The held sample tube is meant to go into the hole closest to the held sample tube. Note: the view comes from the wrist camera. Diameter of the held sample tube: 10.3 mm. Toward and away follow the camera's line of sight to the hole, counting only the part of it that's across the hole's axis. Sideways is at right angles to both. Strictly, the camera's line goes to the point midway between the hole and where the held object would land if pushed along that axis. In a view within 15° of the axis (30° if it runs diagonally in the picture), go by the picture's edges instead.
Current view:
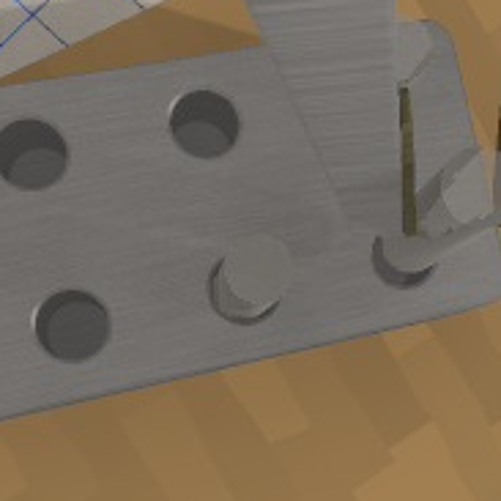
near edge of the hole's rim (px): (377, 270)
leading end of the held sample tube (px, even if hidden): (409, 242)
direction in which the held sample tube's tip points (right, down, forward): [-0.20, 0.03, 0.98]
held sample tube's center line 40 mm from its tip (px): (468, 197)
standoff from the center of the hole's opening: 9.4 mm

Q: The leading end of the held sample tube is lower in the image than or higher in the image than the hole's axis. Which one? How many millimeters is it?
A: higher, 1.1 mm

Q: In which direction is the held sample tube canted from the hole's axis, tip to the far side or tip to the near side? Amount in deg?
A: far side, 3°
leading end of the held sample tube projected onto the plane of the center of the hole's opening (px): (396, 250)

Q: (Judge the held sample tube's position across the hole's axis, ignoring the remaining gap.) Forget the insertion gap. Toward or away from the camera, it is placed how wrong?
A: Too much toward the camera
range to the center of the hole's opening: 18.4 cm
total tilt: 3°
